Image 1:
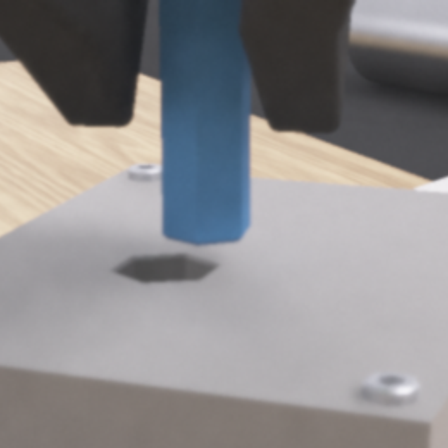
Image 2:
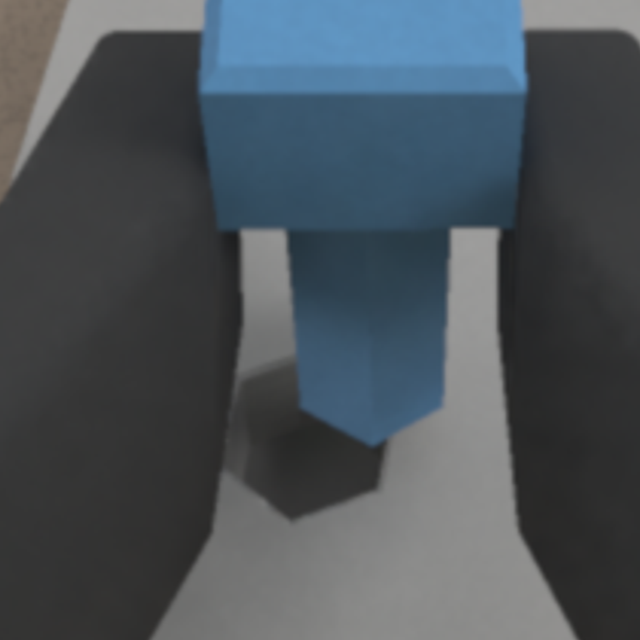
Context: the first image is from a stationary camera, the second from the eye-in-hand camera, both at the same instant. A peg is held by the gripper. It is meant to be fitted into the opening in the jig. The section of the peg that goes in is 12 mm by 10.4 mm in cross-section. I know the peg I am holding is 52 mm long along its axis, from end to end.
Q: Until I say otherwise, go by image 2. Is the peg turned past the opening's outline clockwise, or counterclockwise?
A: counterclockwise
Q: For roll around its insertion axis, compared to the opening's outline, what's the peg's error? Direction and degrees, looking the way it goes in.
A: Counterclockwise 9.6°
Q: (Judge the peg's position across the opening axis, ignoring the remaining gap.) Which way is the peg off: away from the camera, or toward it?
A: away
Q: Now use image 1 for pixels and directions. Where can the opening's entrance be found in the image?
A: (165, 267)
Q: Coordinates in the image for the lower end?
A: (206, 235)
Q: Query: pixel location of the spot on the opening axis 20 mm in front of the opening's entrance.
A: (163, 113)
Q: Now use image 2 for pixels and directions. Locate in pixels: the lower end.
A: (372, 373)
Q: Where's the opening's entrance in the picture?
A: (307, 431)
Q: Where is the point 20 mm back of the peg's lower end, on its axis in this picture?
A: (369, 242)
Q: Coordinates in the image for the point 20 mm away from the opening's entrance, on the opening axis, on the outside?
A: (297, 308)
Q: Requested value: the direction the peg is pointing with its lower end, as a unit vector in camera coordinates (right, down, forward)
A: [-0.01, 0.60, 0.80]
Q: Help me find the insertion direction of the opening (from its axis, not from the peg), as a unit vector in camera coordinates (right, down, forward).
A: [-0.01, 0.60, 0.80]
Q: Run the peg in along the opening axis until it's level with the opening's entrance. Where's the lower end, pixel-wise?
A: (373, 394)
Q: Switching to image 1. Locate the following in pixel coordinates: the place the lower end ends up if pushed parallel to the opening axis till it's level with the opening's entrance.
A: (206, 263)
